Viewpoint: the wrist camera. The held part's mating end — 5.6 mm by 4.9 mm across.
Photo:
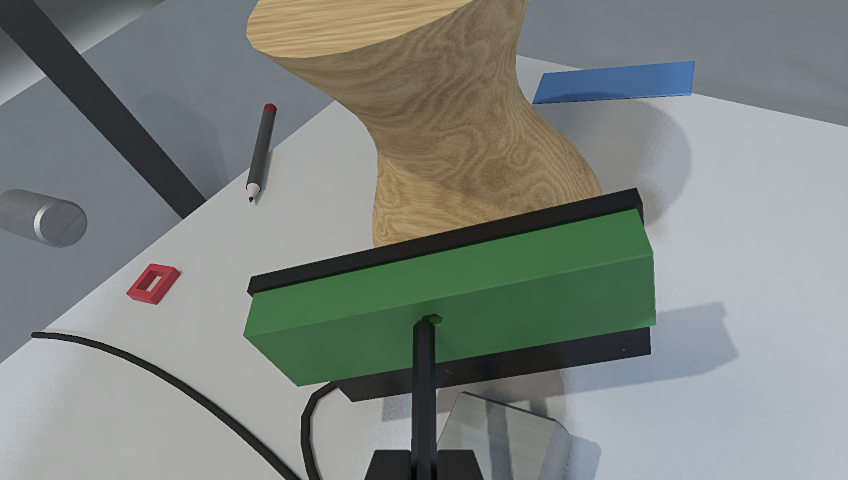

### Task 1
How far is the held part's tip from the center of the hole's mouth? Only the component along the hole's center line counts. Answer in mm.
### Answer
0 mm

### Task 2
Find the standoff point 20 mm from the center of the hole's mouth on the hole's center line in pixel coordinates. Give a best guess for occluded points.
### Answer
(433,392)

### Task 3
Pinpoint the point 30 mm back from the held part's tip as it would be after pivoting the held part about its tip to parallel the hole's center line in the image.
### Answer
(423,438)

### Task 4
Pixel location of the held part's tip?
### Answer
(423,325)

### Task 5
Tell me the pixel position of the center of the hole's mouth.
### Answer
(432,321)

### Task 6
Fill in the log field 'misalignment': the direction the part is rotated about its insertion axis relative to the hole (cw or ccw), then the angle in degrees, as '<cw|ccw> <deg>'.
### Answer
cw 19

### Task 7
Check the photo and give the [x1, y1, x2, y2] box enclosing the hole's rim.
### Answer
[421, 314, 443, 327]

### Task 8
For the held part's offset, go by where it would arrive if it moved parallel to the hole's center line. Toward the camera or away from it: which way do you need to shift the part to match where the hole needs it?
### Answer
Toward

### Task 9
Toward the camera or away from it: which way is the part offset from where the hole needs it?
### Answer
Away

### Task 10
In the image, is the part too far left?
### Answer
Yes

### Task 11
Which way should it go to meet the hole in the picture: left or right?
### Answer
Right

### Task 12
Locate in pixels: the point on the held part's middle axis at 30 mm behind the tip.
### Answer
(423,438)

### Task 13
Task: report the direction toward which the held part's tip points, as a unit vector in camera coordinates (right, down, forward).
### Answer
[0.00, -0.73, 0.68]

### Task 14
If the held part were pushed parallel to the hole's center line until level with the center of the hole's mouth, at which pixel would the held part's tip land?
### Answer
(423,324)
